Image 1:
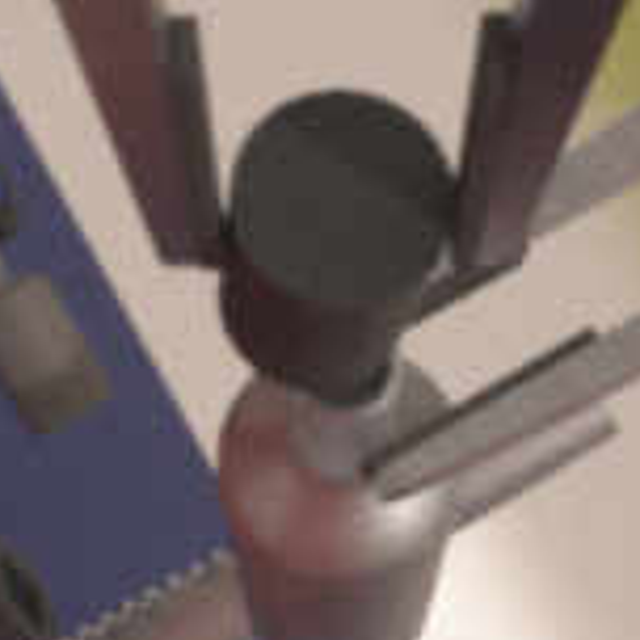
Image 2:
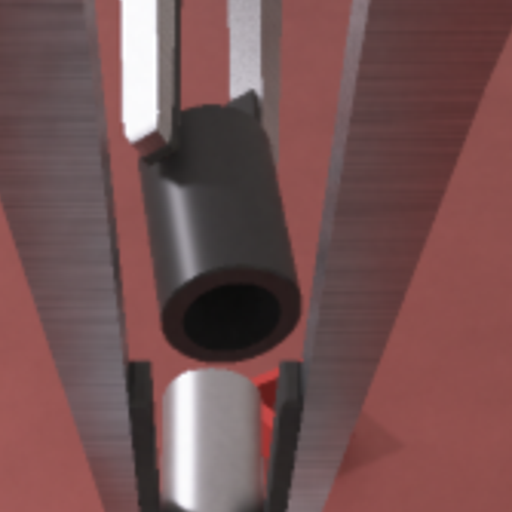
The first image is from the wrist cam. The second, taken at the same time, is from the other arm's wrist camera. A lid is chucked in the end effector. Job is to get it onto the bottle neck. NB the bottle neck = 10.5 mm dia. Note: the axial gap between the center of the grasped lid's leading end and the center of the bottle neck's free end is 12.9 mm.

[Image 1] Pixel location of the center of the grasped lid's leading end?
(313, 299)

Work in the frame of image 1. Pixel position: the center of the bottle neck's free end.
(343, 363)

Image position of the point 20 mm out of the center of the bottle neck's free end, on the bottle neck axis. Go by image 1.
(346, 275)

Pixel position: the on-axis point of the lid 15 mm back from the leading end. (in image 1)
(330, 239)

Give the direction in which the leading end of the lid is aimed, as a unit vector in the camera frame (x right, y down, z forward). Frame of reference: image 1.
[-0.09, 0.18, 0.98]

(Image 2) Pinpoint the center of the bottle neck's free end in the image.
(212, 400)

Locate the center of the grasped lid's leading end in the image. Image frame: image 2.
(232, 318)

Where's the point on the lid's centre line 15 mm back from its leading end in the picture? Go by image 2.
(214, 217)

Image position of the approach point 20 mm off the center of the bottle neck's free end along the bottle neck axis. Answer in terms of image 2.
(211, 259)

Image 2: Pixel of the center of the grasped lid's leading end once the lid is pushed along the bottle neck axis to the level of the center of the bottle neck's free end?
(233, 410)

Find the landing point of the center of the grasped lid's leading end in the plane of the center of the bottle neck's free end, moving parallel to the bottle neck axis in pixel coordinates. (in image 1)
(314, 353)

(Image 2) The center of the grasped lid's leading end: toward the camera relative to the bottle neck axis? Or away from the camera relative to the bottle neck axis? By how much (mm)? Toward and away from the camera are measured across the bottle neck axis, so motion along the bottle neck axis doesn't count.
2 mm away

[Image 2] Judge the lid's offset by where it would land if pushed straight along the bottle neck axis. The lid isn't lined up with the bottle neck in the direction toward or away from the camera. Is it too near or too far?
Too far

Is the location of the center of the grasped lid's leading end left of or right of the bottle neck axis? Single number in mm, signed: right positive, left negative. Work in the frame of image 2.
2

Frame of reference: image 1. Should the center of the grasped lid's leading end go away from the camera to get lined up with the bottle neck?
No
